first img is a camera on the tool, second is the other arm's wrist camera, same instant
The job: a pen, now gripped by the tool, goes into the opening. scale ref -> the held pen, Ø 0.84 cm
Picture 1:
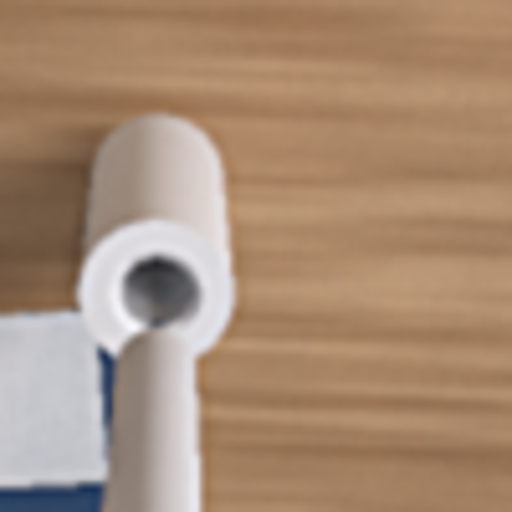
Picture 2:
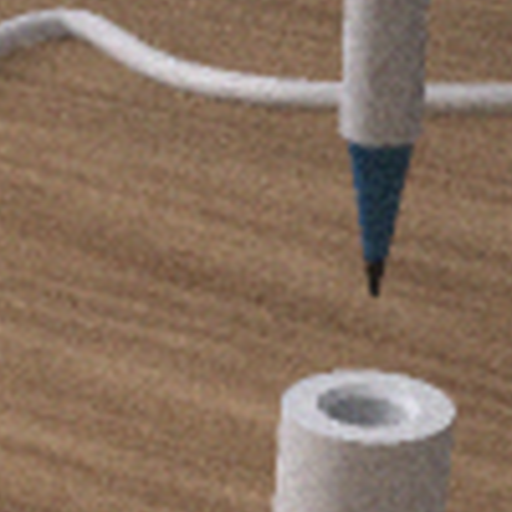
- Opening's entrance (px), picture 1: (156, 295)
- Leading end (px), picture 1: (156, 323)
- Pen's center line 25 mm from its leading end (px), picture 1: (154, 381)
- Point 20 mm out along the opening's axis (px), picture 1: (155, 351)
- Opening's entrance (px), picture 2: (368, 405)
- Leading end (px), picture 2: (374, 295)
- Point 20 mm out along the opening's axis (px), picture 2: (382, 229)
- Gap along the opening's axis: 13 mm
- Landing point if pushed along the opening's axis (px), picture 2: (365, 408)
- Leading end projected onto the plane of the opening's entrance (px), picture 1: (156, 288)
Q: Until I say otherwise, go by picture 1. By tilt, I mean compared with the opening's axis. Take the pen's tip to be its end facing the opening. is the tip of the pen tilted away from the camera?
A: yes
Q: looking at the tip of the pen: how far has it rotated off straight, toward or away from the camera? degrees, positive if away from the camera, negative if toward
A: +5°
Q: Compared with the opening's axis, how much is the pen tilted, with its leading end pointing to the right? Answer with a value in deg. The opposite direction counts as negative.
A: 0
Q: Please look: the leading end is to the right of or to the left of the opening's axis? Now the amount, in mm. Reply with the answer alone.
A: 0 mm
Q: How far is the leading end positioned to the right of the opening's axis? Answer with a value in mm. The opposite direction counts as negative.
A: 0
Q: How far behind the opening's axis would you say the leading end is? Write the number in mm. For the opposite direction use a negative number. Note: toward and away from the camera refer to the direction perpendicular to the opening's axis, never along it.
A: -1
